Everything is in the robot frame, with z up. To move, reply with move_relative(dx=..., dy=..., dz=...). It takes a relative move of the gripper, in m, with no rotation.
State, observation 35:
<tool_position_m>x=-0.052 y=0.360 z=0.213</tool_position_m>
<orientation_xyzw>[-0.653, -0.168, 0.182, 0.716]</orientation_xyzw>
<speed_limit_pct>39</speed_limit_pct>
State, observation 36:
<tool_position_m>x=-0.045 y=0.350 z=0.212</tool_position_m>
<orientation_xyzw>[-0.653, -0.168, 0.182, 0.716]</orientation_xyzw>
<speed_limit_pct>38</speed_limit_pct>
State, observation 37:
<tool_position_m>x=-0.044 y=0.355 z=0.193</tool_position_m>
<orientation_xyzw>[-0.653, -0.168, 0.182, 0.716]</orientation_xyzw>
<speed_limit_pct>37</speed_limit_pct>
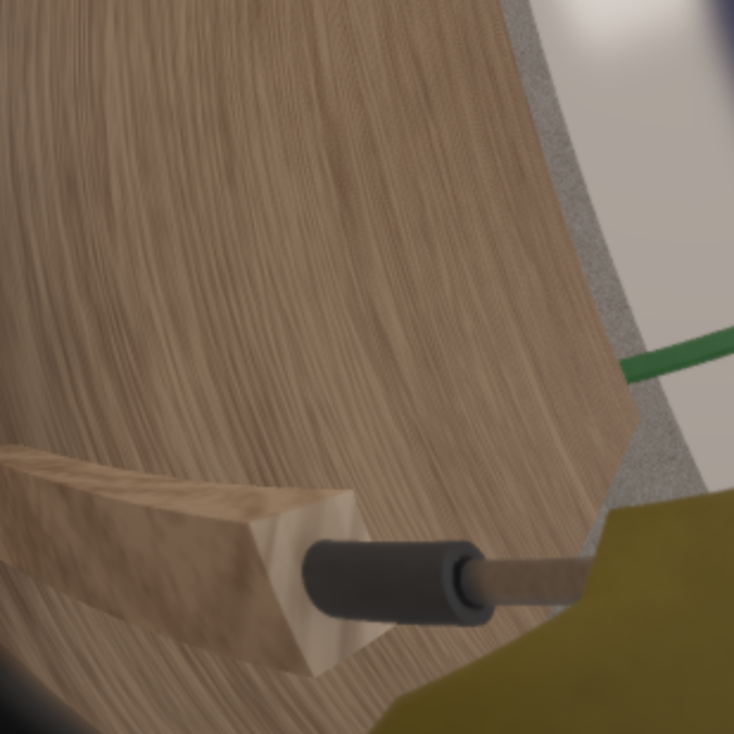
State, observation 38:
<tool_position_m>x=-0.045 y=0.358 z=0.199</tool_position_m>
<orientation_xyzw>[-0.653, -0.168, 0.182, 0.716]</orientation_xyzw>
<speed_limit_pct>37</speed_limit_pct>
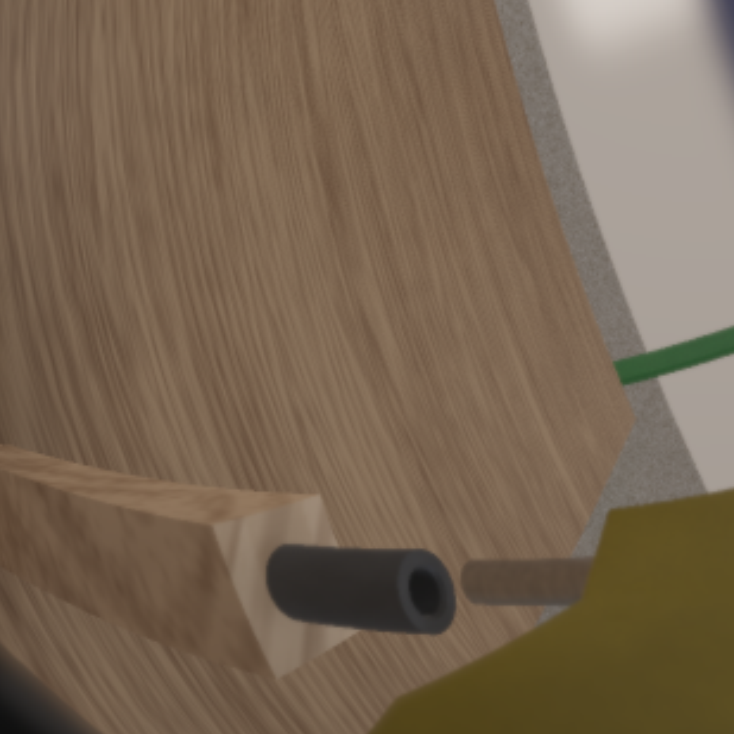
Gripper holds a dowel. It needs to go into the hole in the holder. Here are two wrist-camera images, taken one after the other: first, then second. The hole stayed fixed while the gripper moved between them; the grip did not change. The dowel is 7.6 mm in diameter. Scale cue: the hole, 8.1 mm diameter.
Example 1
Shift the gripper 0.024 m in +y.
move_relative(dx=0.000, dy=0.024, dz=0.000)
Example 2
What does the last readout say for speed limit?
37%
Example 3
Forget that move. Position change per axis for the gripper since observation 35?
x=0.007 y=-0.002 z=-0.014
